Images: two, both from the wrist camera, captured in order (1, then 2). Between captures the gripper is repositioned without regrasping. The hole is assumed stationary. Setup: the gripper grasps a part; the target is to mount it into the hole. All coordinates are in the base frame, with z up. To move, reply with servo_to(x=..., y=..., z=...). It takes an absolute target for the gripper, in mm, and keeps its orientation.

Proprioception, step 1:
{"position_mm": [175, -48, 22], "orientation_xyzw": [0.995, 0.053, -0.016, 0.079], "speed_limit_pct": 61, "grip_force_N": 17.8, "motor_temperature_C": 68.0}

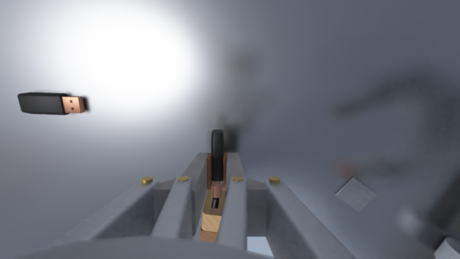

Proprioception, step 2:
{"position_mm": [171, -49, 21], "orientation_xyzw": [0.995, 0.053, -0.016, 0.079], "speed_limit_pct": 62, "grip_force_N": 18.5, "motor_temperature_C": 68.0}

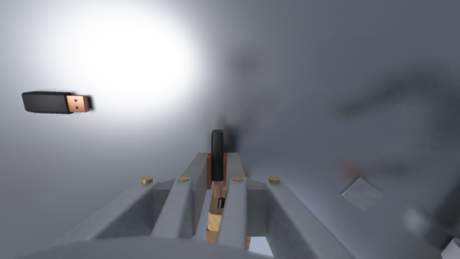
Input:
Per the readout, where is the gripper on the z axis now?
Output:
21 mm
